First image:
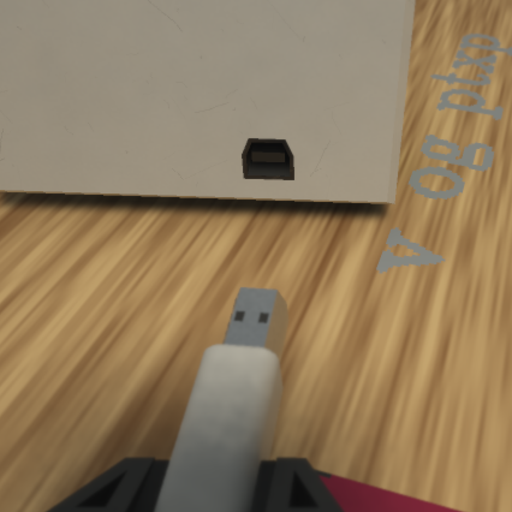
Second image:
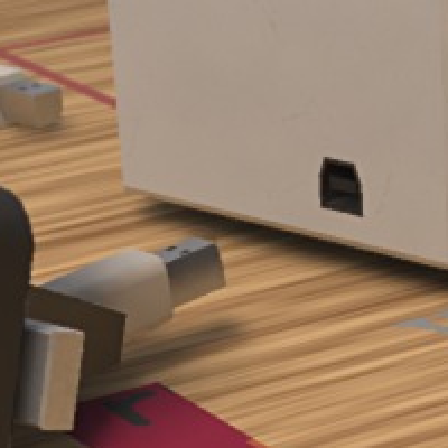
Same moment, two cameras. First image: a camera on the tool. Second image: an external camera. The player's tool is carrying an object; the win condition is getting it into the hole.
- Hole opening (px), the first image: [267, 159]
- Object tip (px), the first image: [261, 302]
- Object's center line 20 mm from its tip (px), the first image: [232, 419]
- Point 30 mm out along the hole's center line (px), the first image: [248, 265]
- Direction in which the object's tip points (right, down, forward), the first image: [0.09, -0.69, 0.72]
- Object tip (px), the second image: [208, 260]
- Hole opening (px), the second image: [340, 186]
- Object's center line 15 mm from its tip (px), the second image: [136, 290]
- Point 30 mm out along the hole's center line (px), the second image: [217, 231]
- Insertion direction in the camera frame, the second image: [0.65, -0.34, 0.68]
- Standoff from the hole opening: 0.035 m
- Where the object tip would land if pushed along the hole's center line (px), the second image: [352, 206]
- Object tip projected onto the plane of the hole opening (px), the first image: [281, 173]
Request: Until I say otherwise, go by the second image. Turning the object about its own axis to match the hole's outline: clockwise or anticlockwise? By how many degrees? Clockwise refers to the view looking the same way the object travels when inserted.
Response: Clockwise, 2.2°
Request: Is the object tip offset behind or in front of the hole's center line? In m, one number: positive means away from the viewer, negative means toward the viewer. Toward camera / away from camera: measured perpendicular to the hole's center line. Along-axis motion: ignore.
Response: -0.001
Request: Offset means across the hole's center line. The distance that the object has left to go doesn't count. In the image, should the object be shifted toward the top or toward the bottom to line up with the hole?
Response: Toward the top
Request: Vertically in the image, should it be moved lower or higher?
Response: Higher
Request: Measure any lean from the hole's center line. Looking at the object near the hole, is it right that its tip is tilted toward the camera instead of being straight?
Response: Yes
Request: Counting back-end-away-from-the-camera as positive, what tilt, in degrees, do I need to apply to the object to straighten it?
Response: -6.4 degrees
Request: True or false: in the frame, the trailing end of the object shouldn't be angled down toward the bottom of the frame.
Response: True
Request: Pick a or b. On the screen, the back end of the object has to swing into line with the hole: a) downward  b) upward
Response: b
